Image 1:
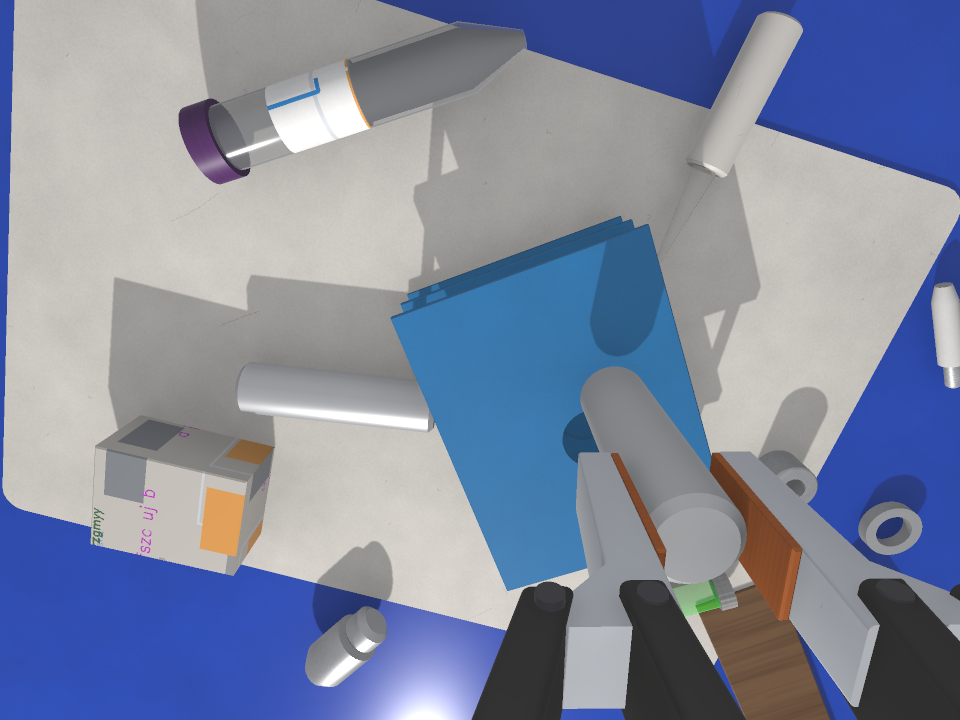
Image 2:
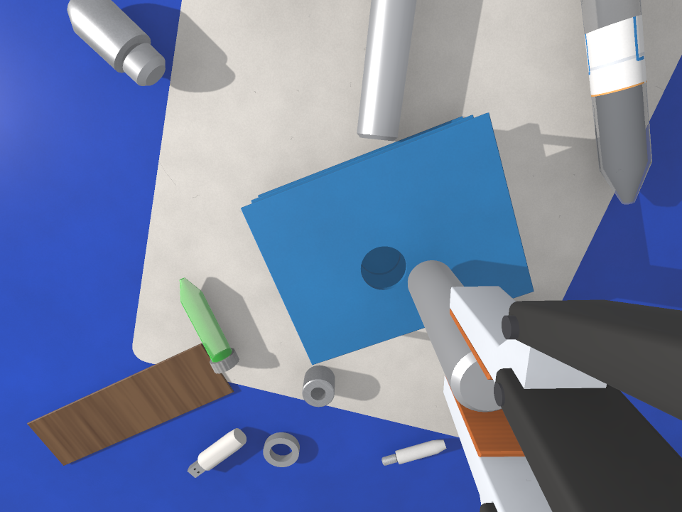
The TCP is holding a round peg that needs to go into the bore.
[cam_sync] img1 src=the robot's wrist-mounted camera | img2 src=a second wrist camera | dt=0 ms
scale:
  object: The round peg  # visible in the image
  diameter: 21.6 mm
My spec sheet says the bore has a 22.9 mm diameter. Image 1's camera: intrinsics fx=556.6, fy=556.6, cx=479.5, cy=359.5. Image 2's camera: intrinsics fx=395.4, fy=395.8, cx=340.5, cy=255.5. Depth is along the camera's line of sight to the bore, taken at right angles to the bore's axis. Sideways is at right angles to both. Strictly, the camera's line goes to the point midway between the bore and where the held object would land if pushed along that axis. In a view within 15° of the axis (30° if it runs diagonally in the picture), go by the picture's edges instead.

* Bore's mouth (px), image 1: [593, 438]
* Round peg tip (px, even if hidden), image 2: [429, 280]
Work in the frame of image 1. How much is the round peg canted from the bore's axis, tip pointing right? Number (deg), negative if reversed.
0
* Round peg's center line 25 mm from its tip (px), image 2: [442, 302]
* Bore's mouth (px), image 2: [383, 268]
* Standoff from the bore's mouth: 9.3 mm
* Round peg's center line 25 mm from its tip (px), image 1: [629, 426]
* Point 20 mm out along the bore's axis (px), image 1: [604, 465]
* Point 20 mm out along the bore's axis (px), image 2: [388, 283]
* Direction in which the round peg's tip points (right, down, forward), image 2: [0.00, -0.30, 0.96]
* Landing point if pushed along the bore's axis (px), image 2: [425, 274]
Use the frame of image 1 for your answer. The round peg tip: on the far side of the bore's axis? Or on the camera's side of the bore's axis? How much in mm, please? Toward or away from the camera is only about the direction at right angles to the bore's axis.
17.4 mm to the camera's side
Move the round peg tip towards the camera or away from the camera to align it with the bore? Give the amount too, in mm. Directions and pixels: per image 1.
17.4 mm away
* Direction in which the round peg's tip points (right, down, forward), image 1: [0.02, -0.31, 0.95]
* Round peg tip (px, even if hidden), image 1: [611, 394]
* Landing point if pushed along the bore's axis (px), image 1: [606, 385]
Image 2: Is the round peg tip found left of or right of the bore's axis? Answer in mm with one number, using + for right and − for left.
+17.7
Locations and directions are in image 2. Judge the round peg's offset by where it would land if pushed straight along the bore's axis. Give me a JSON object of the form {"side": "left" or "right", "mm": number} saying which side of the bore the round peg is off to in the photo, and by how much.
{"side": "right", "mm": 17.7}
